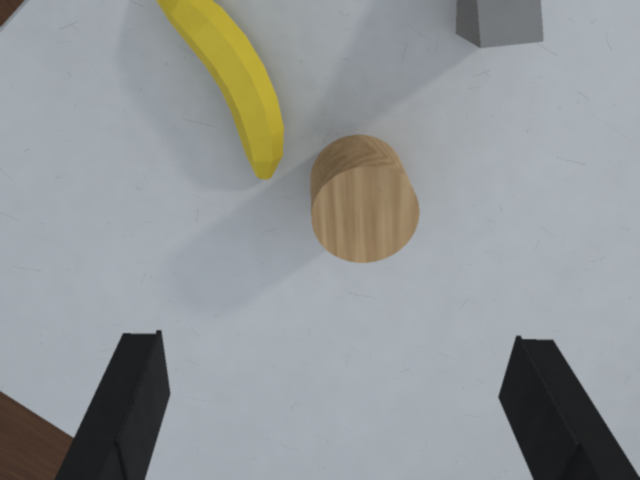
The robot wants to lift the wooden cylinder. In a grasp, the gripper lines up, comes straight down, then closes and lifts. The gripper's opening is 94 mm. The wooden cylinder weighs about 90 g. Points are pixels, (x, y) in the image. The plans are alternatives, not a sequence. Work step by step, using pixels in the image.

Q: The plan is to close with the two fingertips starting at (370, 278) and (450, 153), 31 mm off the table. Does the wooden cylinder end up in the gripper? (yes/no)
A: Way in: clear.
The fingers overlap it by 22 mm from their tips.
They meet a corner or a slope.
That's too steep for friction to hold.
Answer: no

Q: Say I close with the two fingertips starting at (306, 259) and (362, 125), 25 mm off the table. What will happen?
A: Way in: clear.
The fingers overlap it by 27 mm from their tips.
Width at the pads: 58 mm
Once gripped, the pads press on it about 10° from head-on.
Weight: about 90 g
Center of mass: (360, 197), 16 mm horizontally from the middle of where it's gripped
The pads can hold that.
Answer: It's held firmly, and lifts cleanly.

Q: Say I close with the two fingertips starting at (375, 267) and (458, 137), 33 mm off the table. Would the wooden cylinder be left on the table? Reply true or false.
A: Way in: clear.
The fingers overlap it by 20 mm from their tips.
They meet a corner or a slope.
That's too steep for friction to hold.
Answer: true
